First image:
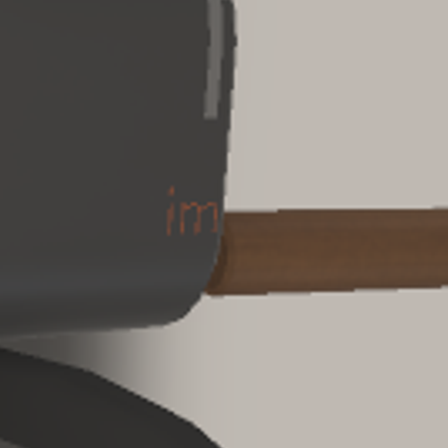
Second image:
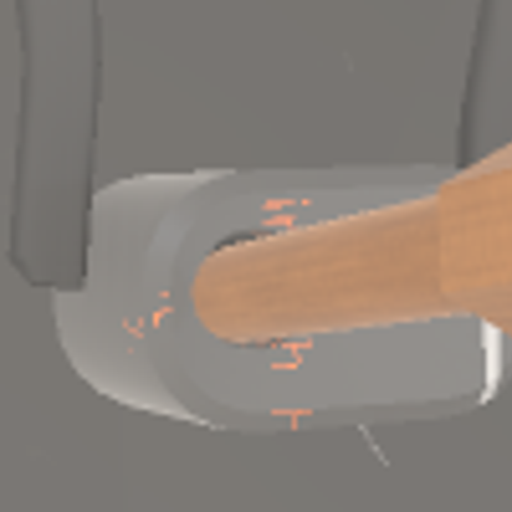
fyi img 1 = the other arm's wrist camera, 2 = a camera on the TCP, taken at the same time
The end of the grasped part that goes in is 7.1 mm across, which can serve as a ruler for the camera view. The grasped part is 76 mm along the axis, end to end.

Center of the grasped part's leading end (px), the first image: (206, 253)
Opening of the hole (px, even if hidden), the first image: (164, 221)
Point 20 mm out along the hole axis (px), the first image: (349, 213)
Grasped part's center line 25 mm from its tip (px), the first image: (441, 247)
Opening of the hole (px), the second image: (255, 289)
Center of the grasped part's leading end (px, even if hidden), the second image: (238, 294)
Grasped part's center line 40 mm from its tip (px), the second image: (441, 256)
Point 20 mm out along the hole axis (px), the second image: (349, 298)
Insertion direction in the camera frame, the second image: [-0.43, -0.03, 0.90]
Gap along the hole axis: 4.6 mm
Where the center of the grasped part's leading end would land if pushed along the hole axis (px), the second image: (219, 292)
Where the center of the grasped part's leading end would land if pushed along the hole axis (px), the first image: (161, 256)
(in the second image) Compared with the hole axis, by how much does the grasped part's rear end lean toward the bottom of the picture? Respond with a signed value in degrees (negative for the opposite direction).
-5
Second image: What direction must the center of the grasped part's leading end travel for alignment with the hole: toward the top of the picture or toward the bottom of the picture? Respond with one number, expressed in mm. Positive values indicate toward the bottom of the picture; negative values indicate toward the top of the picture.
-0.4
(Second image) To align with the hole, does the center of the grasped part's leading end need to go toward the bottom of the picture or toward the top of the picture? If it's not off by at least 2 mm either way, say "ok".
ok
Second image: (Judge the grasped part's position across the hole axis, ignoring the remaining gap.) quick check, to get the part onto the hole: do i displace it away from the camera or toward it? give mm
away from the camera, 2.8 mm
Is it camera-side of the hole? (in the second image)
Yes.
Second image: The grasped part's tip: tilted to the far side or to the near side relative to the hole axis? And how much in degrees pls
Far side, 1 deg
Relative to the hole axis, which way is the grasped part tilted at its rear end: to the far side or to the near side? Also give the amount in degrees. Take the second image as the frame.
Near side, 1 deg
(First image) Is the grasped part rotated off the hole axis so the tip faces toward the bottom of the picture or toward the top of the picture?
Up
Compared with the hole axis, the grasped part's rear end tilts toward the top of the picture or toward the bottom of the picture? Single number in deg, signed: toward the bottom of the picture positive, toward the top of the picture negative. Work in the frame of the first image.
2
